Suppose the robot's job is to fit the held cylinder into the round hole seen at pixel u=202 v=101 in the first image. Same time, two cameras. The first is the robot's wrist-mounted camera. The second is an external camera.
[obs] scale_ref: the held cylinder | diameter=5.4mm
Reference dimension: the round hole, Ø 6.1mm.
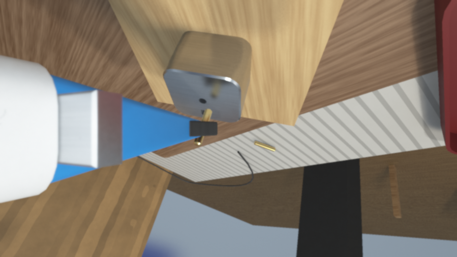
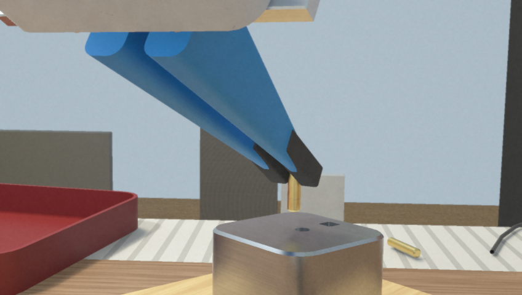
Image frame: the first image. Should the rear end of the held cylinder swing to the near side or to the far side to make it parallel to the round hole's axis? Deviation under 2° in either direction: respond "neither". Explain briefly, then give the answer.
Tip at (208, 110)
20 mm back along its center line: (200, 133)
If it were straight, that would be at (200, 133)
The difference has a component of 0.0 px to the far side
At about 0.64 px/mm, that's 0.0 / 0.64 = 0.0 mm
Its rear end leans asin(0.0 / 20) = 0° that way
Final answer: neither

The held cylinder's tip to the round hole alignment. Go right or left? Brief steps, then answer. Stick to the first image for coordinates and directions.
Tip at (208, 110), round hole at (202, 101)
Gap along the axis ≈ 6.2 mm
Pushed straight in, it lands at (211, 103)
Its miss has a component of 8.8 px right
Scale that way ≈ 1.36 px/mm
Offset = 8.8 / 1.36 = 6.5 mm
Final answer: Left

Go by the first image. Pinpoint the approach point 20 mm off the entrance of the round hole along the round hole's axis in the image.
(194, 123)

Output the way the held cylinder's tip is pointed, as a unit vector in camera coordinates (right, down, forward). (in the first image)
[0.23, -0.84, 0.48]

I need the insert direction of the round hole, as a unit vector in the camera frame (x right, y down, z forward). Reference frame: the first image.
[0.23, -0.84, 0.48]

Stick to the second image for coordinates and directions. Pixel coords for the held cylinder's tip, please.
(293, 211)

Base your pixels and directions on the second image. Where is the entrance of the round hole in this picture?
(302, 229)

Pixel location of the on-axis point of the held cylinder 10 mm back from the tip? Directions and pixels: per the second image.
(294, 186)

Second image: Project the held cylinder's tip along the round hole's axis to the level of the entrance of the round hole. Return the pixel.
(293, 226)
